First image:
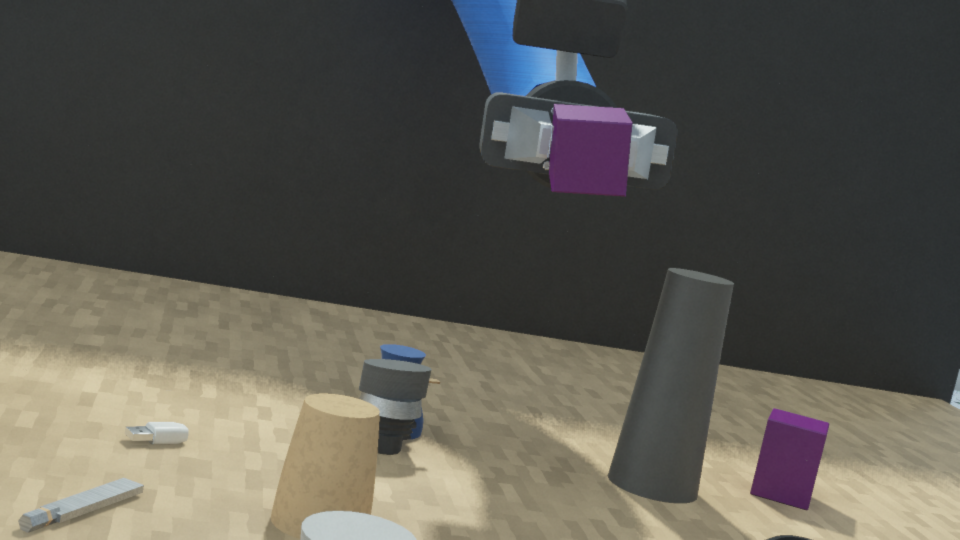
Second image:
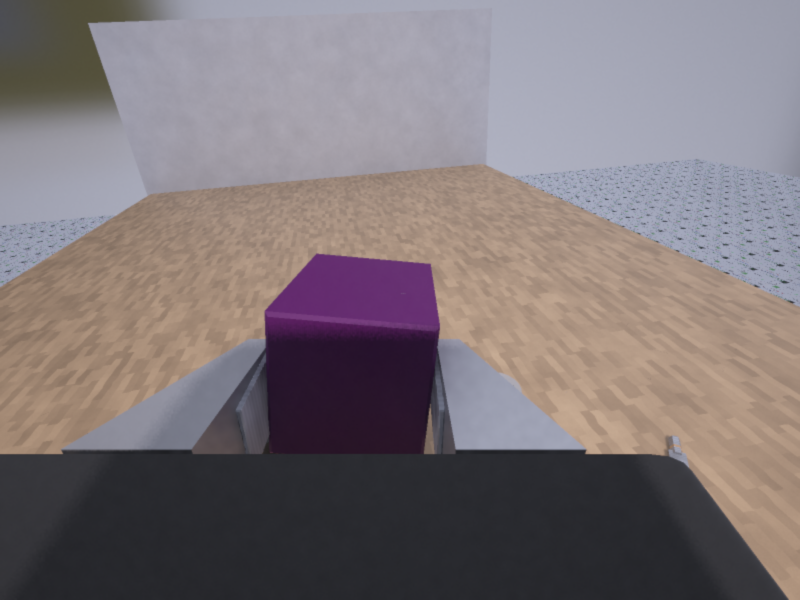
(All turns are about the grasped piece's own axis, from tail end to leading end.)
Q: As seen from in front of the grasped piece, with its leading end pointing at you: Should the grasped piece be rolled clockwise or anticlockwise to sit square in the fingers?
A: Clockwise
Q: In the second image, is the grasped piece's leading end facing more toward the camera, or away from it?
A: Away
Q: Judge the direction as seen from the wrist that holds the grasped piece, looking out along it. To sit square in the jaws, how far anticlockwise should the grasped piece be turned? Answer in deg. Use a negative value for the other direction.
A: 5
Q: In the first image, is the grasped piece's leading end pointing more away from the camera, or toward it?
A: Toward
